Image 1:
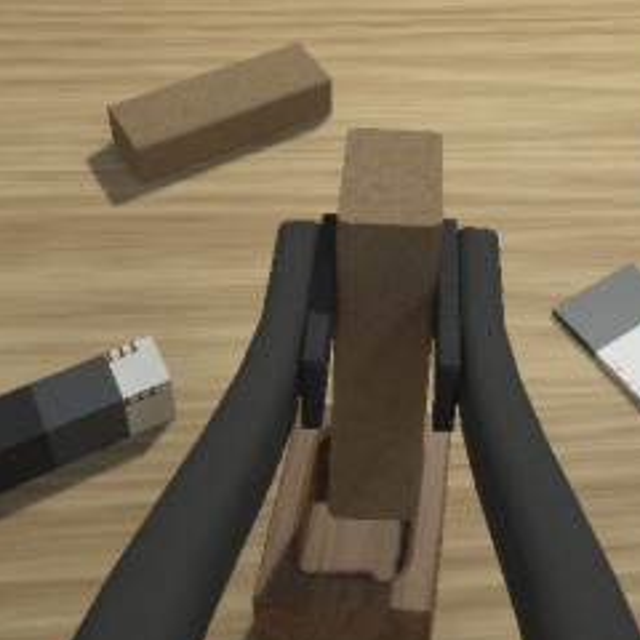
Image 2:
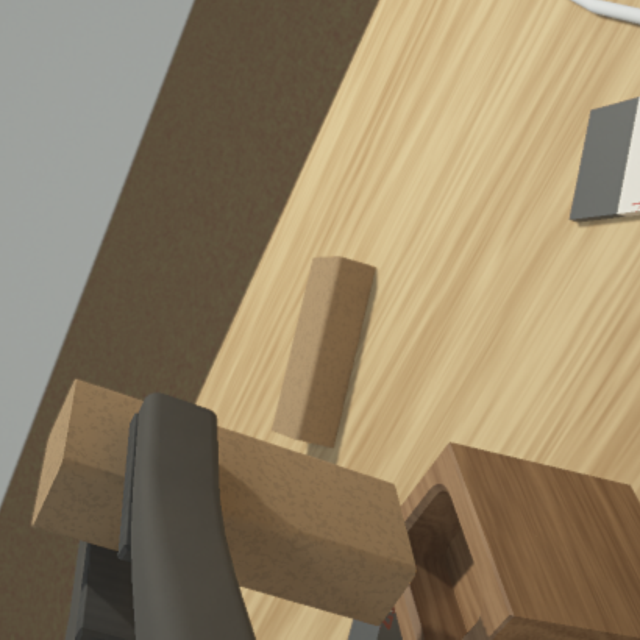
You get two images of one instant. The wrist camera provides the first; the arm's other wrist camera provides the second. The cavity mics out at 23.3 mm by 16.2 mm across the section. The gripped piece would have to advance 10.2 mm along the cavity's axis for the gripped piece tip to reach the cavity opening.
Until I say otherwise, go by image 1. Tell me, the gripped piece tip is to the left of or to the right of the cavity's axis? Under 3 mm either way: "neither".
neither
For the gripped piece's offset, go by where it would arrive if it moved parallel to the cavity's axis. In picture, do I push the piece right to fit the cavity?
No
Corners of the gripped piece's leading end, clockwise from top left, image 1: (338, 408), (419, 410), (417, 520), (327, 519)
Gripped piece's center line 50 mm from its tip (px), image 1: (392, 188)
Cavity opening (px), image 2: (434, 572)
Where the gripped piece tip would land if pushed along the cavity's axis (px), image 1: (375, 500)
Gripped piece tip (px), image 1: (375, 461)
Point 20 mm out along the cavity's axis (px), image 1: (359, 419)
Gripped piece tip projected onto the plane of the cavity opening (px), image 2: (442, 563)
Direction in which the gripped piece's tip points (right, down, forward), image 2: [0.91, 0.34, 0.25]
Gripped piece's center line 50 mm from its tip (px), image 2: (70, 454)
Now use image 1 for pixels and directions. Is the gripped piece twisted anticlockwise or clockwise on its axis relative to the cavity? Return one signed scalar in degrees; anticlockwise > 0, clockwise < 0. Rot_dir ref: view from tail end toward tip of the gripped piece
+5
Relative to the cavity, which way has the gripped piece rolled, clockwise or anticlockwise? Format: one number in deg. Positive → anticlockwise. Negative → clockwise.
+5
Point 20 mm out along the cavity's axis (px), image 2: (321, 550)
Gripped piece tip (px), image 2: (385, 552)
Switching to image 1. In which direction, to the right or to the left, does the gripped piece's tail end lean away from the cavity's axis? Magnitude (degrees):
Right, 2°
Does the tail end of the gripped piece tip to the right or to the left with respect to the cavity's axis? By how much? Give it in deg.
Right, 2°
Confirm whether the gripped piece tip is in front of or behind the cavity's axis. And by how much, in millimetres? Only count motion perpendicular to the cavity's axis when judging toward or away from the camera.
In front, 0.4 mm
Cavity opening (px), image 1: (359, 498)
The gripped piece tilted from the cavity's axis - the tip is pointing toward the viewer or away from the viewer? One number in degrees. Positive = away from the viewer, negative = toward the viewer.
-7
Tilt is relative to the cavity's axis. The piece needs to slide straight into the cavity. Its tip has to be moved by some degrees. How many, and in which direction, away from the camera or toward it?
7 degrees, away from the camera.
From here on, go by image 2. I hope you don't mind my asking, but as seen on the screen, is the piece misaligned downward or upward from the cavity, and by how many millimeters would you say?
Upward, 1.5 mm
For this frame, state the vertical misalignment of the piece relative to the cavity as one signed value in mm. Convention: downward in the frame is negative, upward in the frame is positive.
+1.5 mm
